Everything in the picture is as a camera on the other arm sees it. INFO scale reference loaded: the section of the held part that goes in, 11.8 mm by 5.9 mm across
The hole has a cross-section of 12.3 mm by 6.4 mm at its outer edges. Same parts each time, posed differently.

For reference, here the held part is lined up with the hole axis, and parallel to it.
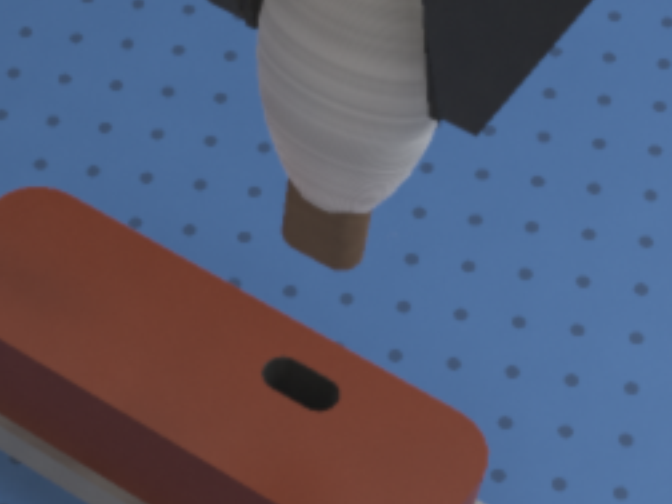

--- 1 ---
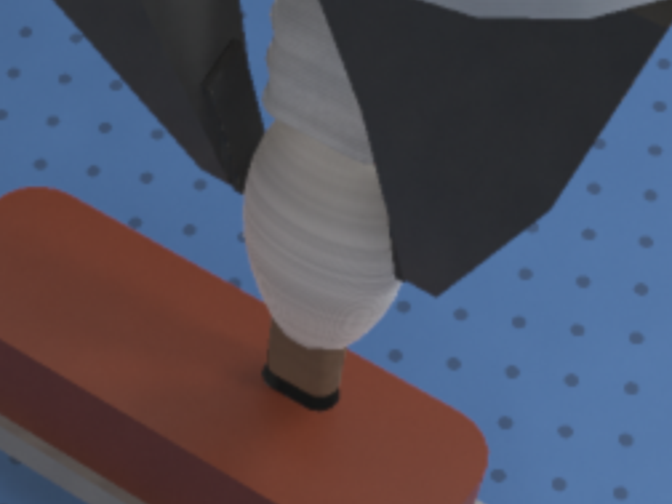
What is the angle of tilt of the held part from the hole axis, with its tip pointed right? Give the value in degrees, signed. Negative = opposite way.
0
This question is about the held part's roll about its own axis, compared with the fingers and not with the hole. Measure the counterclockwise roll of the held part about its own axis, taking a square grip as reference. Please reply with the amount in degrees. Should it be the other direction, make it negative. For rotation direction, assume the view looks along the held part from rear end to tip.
0
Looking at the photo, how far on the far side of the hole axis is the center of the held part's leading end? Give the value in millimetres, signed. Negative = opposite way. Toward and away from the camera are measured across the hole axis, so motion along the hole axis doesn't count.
0
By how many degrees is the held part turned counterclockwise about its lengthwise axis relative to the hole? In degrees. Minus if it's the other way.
0
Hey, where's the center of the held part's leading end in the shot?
[302, 371]

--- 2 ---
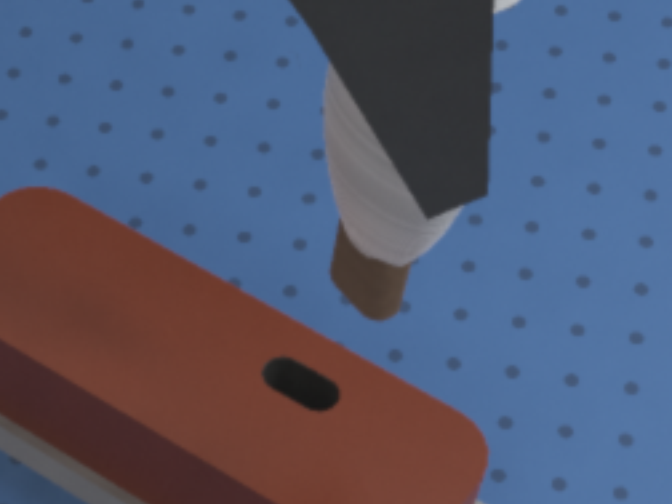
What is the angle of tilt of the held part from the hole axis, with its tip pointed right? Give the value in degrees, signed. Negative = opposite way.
-1
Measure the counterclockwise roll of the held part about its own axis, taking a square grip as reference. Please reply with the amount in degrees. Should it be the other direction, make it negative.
21
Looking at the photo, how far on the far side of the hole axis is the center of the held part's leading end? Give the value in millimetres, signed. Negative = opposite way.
-4
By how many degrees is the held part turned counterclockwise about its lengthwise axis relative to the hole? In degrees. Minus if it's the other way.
-21
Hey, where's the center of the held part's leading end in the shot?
[364, 291]

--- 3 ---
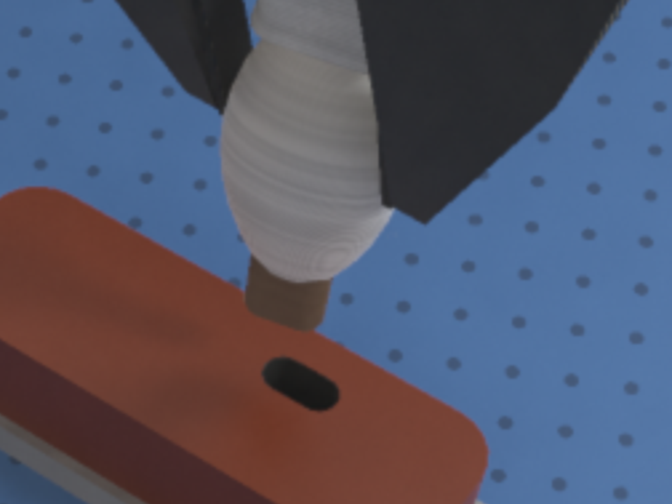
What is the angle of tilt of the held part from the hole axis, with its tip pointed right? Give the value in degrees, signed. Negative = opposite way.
-2
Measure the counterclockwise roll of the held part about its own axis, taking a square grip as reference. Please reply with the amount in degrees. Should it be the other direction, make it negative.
13
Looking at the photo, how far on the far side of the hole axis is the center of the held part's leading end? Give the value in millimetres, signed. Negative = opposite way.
2
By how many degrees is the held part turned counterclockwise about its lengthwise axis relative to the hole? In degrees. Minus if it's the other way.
13
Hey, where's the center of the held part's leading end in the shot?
[283, 309]

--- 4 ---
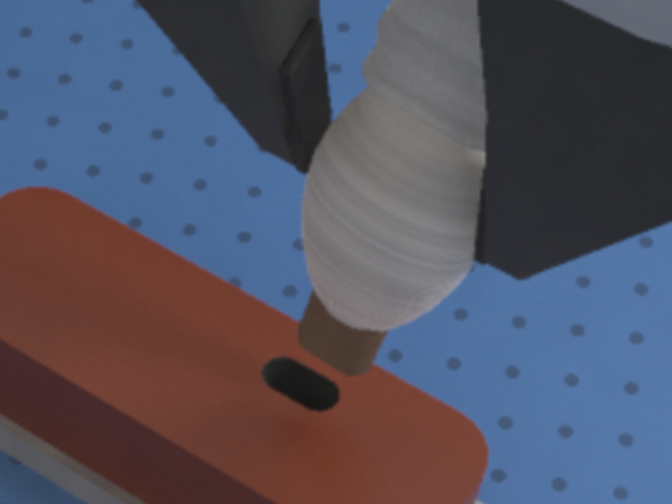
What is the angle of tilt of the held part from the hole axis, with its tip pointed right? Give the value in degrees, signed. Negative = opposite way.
-8
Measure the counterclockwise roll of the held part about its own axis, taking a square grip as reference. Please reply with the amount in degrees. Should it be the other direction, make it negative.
-1
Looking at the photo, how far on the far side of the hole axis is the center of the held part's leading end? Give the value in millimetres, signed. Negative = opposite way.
-2
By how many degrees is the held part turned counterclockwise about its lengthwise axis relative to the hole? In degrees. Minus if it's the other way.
3
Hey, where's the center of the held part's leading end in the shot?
[333, 349]

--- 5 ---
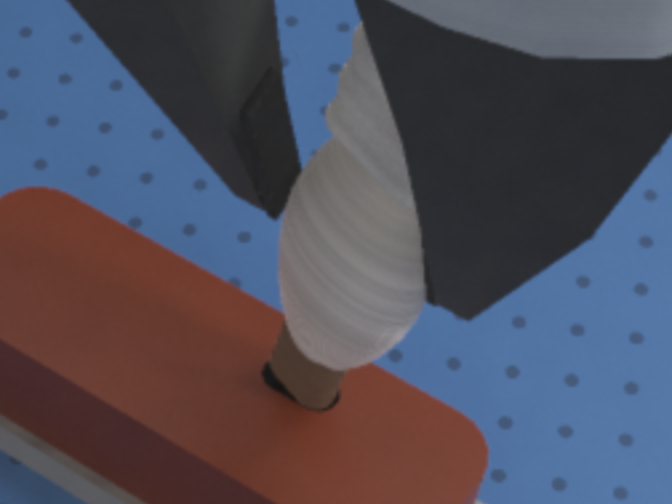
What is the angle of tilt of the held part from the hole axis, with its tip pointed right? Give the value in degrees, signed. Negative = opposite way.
-9
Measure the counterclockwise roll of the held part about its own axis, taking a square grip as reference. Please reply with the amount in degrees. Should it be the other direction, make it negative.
-16
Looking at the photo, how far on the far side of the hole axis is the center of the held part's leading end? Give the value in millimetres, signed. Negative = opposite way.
0
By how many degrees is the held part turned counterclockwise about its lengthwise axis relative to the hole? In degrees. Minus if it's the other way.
-16
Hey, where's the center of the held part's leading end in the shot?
[301, 380]

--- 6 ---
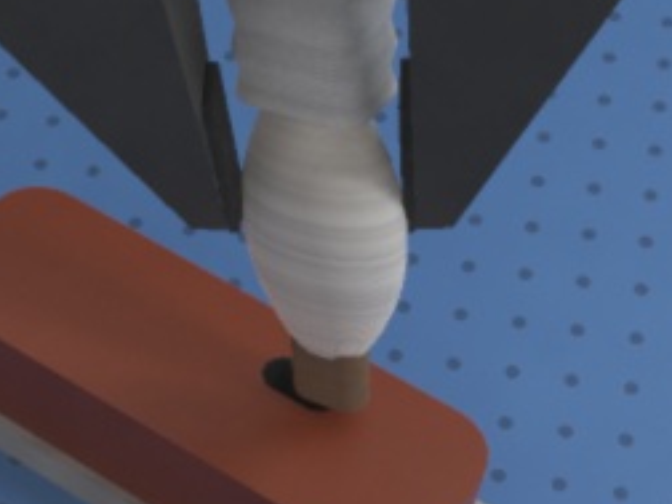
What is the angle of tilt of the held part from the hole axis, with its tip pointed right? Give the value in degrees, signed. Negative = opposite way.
10
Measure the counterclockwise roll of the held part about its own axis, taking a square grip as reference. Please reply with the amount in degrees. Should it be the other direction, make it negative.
-26
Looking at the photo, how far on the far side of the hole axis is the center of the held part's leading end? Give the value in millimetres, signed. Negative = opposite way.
-3
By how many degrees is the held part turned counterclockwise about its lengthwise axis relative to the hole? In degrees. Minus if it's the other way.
2
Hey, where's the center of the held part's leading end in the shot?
[332, 393]
